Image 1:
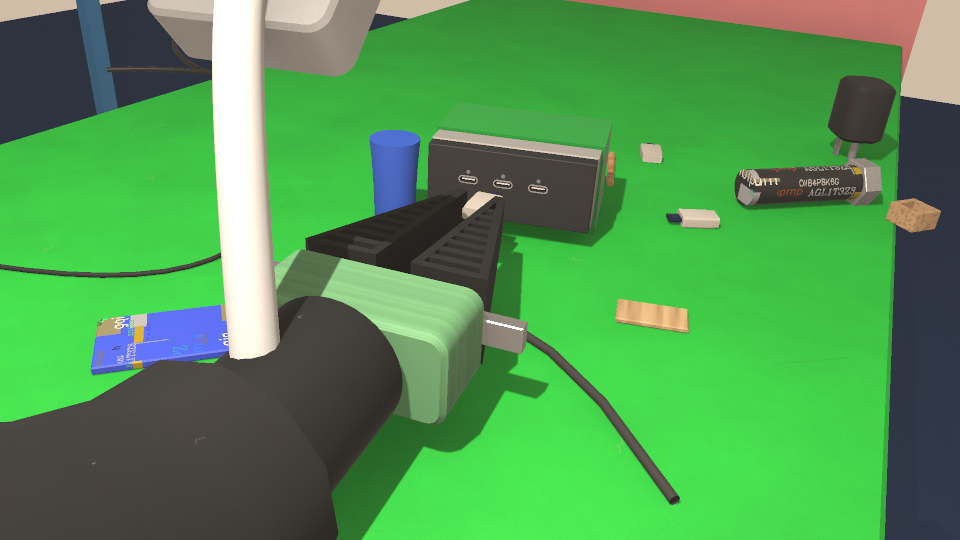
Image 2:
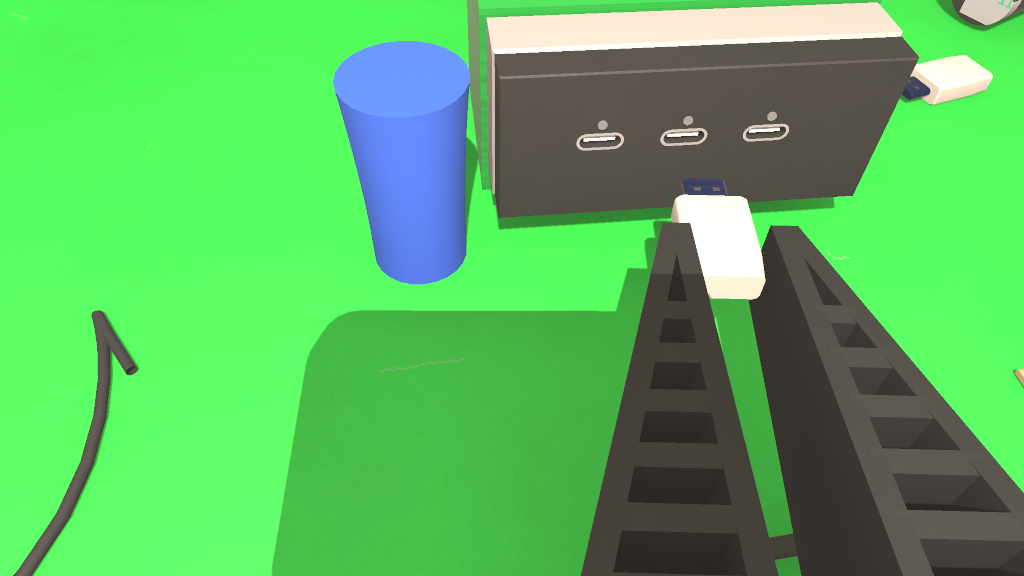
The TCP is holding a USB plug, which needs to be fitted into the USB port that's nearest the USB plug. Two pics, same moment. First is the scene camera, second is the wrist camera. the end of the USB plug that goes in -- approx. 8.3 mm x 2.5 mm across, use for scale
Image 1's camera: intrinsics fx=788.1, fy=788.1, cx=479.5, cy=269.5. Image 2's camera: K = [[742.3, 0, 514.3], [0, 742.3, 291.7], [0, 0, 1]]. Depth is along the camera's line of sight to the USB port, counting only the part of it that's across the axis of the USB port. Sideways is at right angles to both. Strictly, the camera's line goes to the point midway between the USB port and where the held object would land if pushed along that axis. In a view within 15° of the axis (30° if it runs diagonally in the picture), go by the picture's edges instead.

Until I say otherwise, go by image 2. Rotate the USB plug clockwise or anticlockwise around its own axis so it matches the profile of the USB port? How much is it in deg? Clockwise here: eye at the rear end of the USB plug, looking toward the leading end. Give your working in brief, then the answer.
Across its leading end, its midline runs from (681, 182) to (723, 183)
Matched to the USB port, that would run from (681, 181) to (723, 183)
So it's rolled about 0°
So: 0°
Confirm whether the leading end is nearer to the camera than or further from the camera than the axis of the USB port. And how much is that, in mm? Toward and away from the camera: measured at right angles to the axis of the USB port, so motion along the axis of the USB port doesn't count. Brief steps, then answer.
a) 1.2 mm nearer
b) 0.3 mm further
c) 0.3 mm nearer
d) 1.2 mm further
Image 2: leading end at (702, 182), USB port at (683, 137)
Image 1: leading end at (495, 194), USB port at (502, 184)
Let g be the gap along the axis, d the offset away from image 2's camera, and s the offset to the right in image 2
s ≈ 0.0 mm
In image 2 it looks 9.6 mm out along the axis: 0.66 g + 0.75 d = 9.6
In image 1 it looks -0.9 mm across the axis (right is positive): 0.78 d + 0.63 s = -0.9
Solving: g = 15.9 mm, d = -1.2 mm
So: a
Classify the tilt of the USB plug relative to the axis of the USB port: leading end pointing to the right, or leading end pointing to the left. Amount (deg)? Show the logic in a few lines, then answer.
Leading end at (702, 182)
20 mm back along its center line: (719, 256)
If it were straight, that would be at (733, 256)
The difference has a component of 13.5 px to the left
At about 5.86 px/mm, that's 13.5 / 5.86 = 2.3 mm
Its rear end leans asin(2.3 / 20) = 7° that way, so its leading end points to the right
So: 7° right
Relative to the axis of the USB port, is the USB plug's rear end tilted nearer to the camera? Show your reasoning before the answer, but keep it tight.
Leading end at (702, 182)
20 mm back along its center line: (719, 256)
If it were straight, that would be at (733, 256)
The difference has a component of 4.4 px nearer to the camera
At about 3.55 px/mm, that's 4.4 / 3.55 = 1.2 mm
Its rear end leans asin(1.2 / 20) = 3° that way, so its leading end points further from the camera
So: Yes
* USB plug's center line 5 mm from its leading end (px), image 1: (491, 197)
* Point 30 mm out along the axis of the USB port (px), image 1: (489, 207)
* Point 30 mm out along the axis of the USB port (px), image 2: (726, 237)
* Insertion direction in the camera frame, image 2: [-0.11, -0.75, 0.65]
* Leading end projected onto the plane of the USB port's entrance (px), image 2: (682, 133)
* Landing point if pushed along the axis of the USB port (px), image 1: (501, 182)
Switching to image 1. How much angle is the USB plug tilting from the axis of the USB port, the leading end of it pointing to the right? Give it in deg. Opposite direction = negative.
7
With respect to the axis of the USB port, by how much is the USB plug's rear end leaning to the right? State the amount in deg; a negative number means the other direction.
-7
